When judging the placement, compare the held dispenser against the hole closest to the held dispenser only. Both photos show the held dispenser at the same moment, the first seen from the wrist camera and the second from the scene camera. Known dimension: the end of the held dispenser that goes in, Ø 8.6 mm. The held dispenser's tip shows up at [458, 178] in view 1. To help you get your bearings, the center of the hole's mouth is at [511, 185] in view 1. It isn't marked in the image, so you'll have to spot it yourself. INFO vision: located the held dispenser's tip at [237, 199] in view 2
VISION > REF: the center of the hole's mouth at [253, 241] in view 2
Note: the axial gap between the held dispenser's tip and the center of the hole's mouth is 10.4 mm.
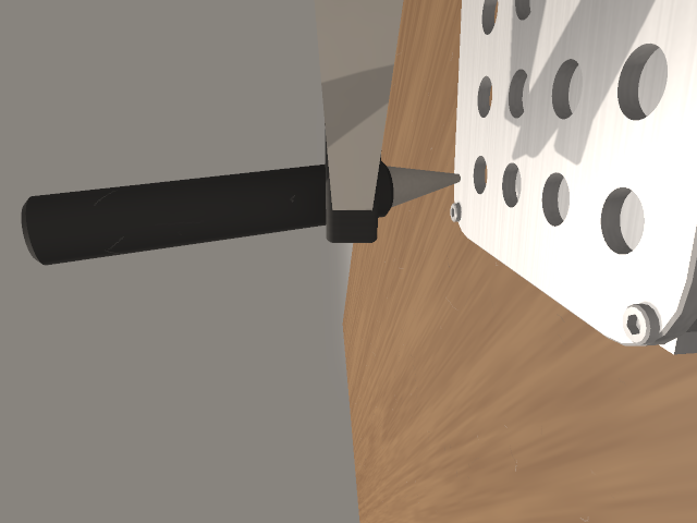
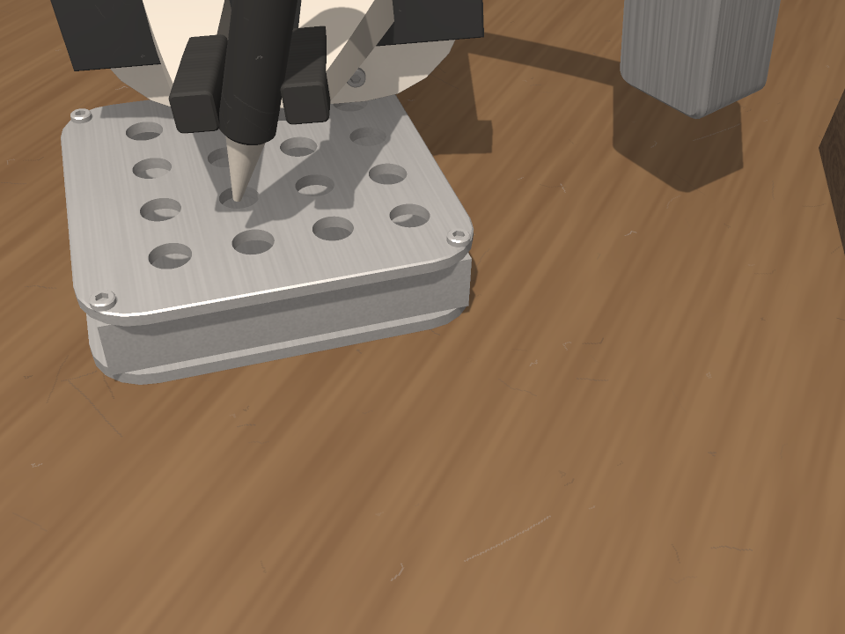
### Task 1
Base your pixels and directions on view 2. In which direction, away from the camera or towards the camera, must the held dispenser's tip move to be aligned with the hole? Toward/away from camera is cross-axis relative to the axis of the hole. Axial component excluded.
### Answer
Towards

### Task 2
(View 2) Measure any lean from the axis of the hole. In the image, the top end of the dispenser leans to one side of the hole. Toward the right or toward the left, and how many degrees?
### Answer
Toward the right, 12.2°

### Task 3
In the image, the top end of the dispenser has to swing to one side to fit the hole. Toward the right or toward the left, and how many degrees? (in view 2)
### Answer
Toward the left, 12.2°
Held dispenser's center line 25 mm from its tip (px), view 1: [342, 192]
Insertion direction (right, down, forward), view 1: [1.00, -0.04, 0.08]
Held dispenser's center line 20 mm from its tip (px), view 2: [248, 116]
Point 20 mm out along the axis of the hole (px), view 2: [244, 162]
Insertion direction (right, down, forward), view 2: [-0.02, 0.75, 0.66]
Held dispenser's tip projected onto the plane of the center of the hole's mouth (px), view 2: [242, 239]
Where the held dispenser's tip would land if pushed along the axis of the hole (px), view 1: [507, 176]

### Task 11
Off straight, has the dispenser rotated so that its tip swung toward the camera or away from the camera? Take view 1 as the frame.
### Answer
Away from the camera
